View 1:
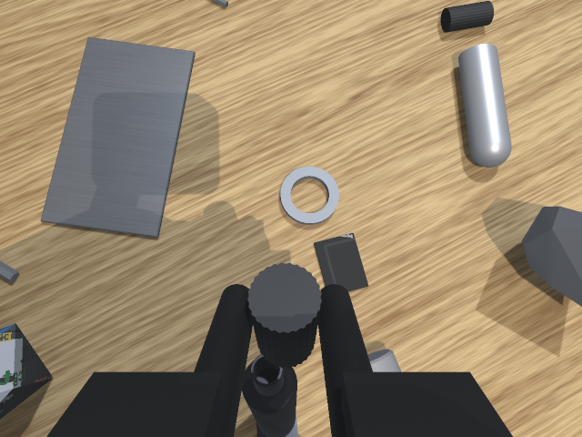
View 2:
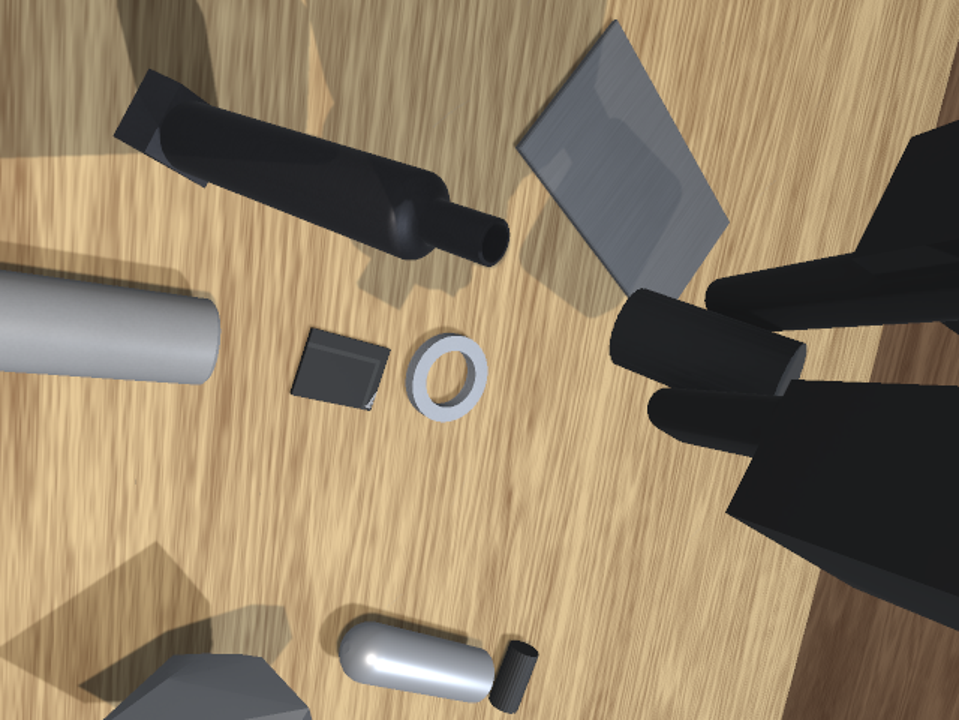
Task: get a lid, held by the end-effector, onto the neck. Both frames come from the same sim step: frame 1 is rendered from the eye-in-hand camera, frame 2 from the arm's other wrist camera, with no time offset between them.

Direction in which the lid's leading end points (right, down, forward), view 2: [-0.77, -0.36, 0.53]
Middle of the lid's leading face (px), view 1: [286, 338]
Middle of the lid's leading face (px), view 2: [630, 326]
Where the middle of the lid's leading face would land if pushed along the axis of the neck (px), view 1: [287, 370]
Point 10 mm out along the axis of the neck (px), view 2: [534, 256]
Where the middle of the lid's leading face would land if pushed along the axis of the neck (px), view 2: [479, 269]
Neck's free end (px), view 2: [495, 243]
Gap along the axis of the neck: 35.3 mm
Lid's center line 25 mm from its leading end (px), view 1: [284, 302]
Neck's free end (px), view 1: [266, 369]
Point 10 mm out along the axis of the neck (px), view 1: [265, 361]

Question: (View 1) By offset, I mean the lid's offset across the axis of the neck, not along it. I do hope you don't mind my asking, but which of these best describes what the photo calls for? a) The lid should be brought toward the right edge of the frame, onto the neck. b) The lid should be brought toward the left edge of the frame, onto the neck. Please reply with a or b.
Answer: b
